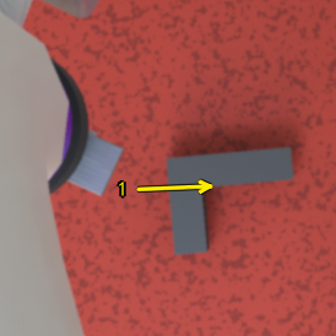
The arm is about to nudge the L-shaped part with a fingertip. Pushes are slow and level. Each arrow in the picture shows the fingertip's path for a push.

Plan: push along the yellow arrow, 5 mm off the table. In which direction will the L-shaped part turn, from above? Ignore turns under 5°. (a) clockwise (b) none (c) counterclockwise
b
